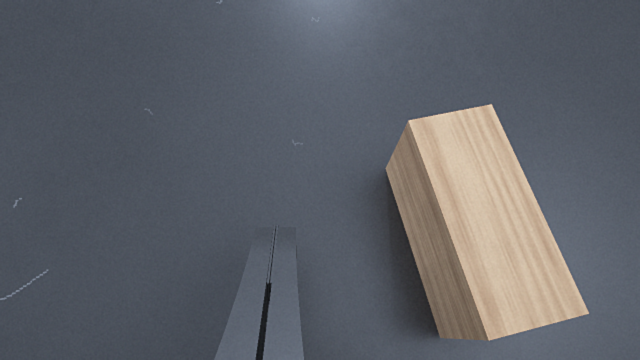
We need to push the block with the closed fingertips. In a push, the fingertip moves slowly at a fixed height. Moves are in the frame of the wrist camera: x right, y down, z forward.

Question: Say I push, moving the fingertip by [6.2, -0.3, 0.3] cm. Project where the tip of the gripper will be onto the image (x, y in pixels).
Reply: [461, 222]

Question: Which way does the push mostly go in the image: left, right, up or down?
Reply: right

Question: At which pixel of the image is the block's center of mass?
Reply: [465, 225]

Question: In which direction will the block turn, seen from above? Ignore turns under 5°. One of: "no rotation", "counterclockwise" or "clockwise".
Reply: no rotation

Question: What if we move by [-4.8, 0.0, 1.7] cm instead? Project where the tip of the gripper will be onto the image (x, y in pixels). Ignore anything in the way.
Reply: [152, 228]
